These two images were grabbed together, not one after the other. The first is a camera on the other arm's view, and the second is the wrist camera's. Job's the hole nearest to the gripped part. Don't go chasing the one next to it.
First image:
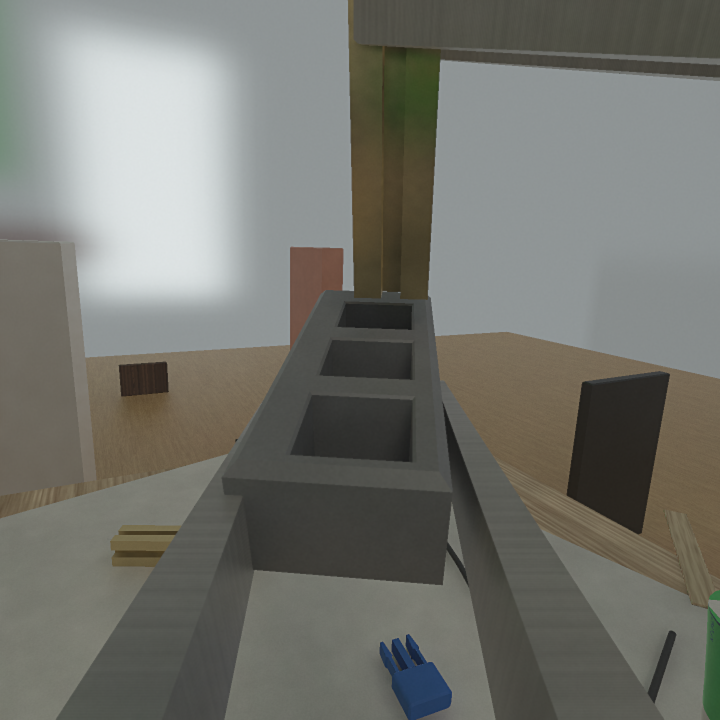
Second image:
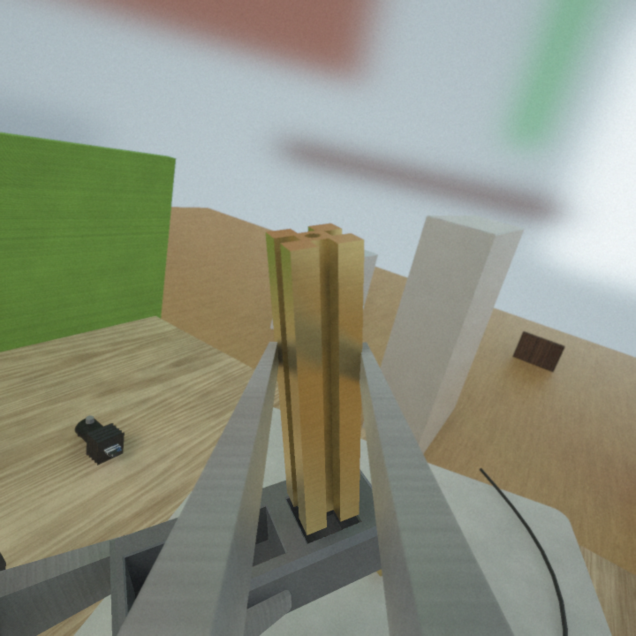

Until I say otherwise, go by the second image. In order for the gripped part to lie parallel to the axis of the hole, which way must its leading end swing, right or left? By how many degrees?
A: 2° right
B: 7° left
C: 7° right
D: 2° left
D

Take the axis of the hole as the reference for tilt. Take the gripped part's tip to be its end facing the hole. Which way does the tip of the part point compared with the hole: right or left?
Right

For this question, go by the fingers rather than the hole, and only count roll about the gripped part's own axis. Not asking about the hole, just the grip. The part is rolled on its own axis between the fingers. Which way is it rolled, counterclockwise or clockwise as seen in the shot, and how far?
Counterclockwise, 24°

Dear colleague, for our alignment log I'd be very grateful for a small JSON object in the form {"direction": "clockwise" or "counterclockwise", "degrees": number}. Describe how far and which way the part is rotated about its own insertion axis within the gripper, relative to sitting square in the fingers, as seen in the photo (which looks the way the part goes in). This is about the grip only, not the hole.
{"direction": "counterclockwise", "degrees": 24}

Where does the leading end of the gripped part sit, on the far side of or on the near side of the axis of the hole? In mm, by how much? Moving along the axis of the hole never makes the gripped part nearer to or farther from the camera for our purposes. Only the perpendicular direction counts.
5.2 mm to the near side

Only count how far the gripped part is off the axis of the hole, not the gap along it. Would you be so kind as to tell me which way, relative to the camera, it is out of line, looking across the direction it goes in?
Toward the camera

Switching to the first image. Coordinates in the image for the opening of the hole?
(376, 314)

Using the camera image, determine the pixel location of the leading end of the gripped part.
(392, 286)

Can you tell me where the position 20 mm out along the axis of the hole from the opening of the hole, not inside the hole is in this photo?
(377, 248)

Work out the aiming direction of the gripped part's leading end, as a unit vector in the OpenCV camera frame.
[0.01, 0.89, 0.46]

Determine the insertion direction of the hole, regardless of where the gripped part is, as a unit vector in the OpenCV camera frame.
[0.00, 0.90, 0.43]

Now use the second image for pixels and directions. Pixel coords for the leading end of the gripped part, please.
(321, 502)

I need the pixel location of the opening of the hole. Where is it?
(322, 509)

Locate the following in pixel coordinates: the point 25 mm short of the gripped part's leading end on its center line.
(320, 451)

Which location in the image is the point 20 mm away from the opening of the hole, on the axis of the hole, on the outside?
(322, 471)

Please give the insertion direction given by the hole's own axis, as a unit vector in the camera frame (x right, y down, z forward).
[-0.01, 0.90, 0.44]

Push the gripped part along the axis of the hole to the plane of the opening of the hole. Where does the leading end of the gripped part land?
(321, 520)

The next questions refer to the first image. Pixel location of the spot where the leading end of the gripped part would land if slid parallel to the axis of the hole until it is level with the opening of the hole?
(391, 317)
